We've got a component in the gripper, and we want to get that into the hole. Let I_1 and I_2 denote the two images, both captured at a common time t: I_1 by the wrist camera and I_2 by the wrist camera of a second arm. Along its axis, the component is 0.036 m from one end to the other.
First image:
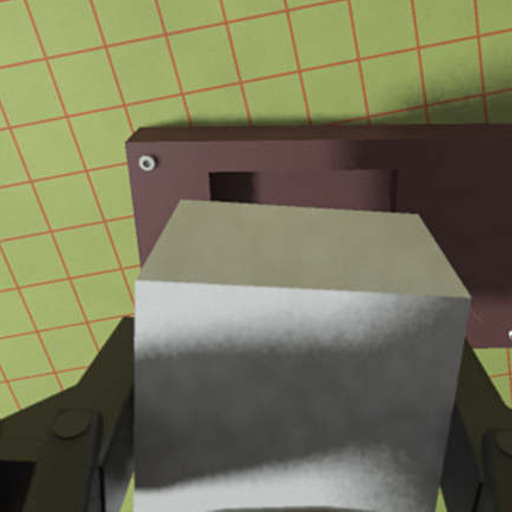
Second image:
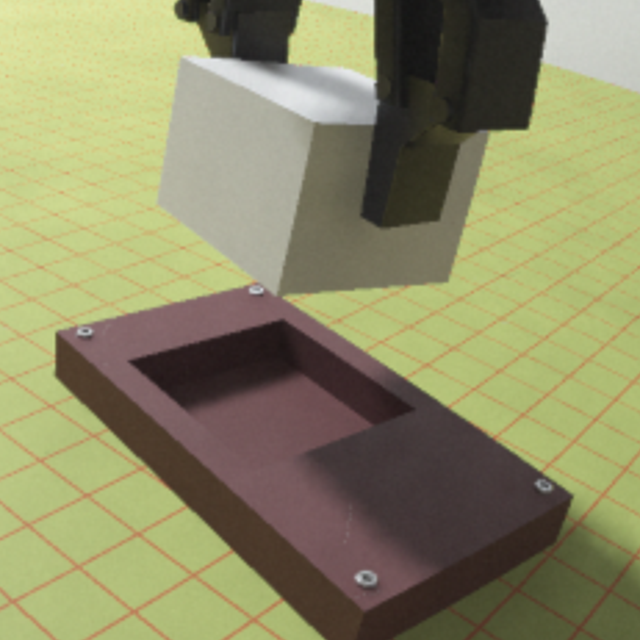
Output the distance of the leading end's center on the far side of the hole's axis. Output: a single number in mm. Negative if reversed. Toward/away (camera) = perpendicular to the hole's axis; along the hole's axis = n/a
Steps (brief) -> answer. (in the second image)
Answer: The second image: leading end at x=301, y=241, hole at x=271, y=384
The first image: leading end at x=292, y=313, hole at x=304, y=254
Let g be the gap along the axis, d the offset away from the second image's camera, and s the offset to the right in the second image
s ≈ 1.9 mm
In the second image it looks 33.3 mm out along the axis: 0.86 g + 0.51 d = 33.3
In the first image it looks 12.8 mm out along the axis: 0.49 g - 0.61 d - 0.62 s = 12.8
Solving: g = 35.4 mm, d = 5.5 mm
Final answer: +5.5
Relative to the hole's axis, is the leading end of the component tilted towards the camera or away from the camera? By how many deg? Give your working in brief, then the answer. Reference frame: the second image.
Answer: If it were straight, the component would be seen about 68° from end-on
It's seen about 71° from end-on
Its tail end leans 71 - 68 = 3° away from the camera, so its leading end points towards the camera
Final answer: towards, 3 deg
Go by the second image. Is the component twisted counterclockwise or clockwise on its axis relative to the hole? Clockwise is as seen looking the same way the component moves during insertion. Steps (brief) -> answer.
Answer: Across its leading end, its midline runs from x=211, y=245 to x=379, y=238
Matched to the hole, that would run from x=217, y=250 to x=373, y=234
So it's rolled about 5° clockwise
Final answer: clockwise
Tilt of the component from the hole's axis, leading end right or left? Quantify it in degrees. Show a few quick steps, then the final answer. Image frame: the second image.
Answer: Leading end at x=301, y=241
30 mm back along its center line: x=328, y=115
If it were straight, that would be at x=317, y=115
The difference has a component of 11.5 px right
At about 4.57 px/mm, that's 11.5 / 4.57 = 2.5 mm
Its tail end leans asin(2.5 / 30) = 5° that way, so its leading end points left
Final answer: left, 5 deg
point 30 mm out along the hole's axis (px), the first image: x=305, y=319
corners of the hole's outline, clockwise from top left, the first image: x=208, y=171, x=398, y=169, x=390, y=327, x=220, y=331
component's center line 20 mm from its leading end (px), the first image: x=293, y=370
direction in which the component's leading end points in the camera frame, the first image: [-0.06, -0.25, 0.97]
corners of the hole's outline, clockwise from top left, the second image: x=126, y=360, x=283, y=318, x=416, y=409, x=254, y=470
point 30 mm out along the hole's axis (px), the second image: x=288, y=271
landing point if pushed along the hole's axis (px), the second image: x=280, y=374
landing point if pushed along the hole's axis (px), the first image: x=294, y=237
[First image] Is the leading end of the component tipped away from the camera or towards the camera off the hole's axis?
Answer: away
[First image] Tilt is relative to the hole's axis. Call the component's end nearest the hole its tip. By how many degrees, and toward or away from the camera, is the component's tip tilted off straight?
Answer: 5 degrees, away from the camera.
